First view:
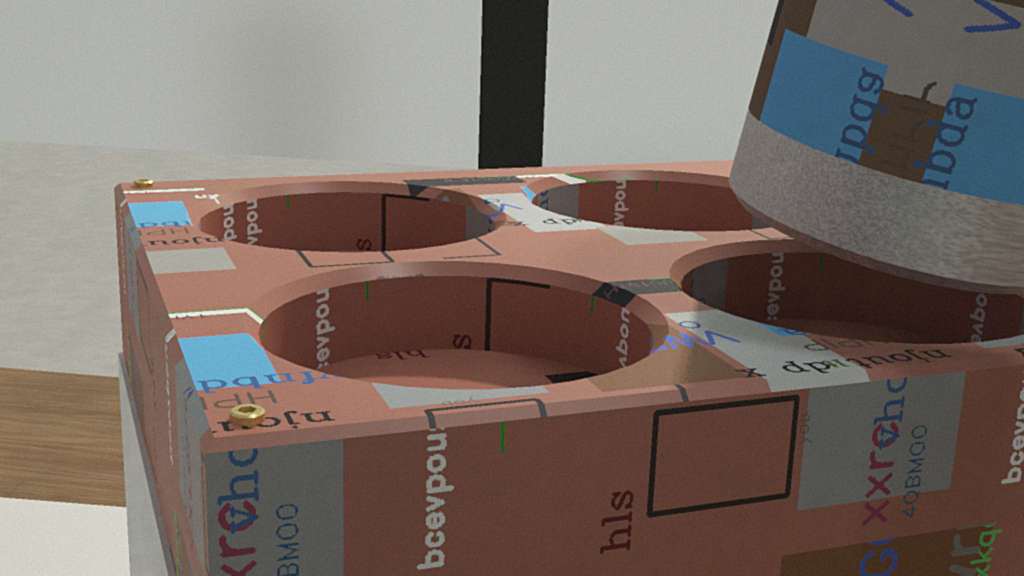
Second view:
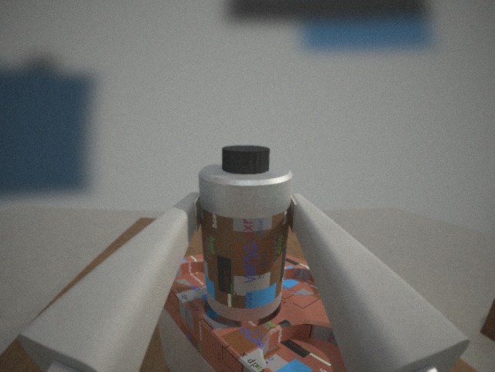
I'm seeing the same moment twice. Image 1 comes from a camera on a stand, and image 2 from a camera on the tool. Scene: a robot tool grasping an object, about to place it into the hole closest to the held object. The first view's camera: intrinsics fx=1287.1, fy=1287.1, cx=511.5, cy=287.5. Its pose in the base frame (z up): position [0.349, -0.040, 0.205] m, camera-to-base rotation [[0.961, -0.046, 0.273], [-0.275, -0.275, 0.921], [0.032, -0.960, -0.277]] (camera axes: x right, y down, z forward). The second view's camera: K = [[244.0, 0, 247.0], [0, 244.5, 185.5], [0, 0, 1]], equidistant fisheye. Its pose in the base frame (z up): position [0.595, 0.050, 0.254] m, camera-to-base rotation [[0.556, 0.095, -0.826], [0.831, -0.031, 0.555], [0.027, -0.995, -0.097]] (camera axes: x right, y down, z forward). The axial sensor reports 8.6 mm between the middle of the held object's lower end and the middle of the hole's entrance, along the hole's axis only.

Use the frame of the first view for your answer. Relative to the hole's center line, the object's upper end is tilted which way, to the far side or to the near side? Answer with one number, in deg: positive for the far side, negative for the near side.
-1

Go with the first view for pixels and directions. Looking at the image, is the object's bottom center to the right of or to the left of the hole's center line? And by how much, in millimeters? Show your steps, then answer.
Bottom at (888, 232), hole at (856, 284)
Gap along the axis ≈ 8.6 mm
Pushed straight in, it lands at (882, 283)
Its miss has a component of 25.2 px right
Scale that way ≈ 6.37 px/mm
Offset = 25.2 / 6.37 = 4.0 mm
Answer: right, 4.0 mm

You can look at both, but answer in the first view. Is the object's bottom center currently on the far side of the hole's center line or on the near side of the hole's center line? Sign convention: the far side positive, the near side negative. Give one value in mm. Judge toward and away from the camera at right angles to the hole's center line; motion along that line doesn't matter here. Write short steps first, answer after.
The first view: bottom at (888, 232), hole at (856, 284)
The second view: bottom at (244, 296), hole at (241, 303)
Let g be the gap along the axis, d the offset away from the first view's camera, and s the offset to the right in the first view
s ≈ 4.0 mm
In the first view it looks 8.8 mm out along the axis: 0.97 g + 0.26 d = 8.8
In the second view it looks 1.9 mm across the axis (right is positive): 1.0 d + 0.01 s = 1.9
Solving: g = 8.6 mm, d = 1.9 mm
Answer: 1.9

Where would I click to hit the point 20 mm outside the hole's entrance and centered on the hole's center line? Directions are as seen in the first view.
(870, 162)

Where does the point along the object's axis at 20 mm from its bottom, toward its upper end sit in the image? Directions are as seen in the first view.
(927, 112)

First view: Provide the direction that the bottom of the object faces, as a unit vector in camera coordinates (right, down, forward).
[-0.21, 0.92, 0.34]

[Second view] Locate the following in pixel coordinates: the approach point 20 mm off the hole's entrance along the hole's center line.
(241, 280)

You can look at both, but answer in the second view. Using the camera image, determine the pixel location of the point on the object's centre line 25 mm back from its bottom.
(244, 269)

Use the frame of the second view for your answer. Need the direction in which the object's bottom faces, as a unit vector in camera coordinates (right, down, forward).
[-0.02, 0.96, 0.28]

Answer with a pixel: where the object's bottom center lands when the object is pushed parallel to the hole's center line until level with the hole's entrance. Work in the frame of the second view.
(243, 306)
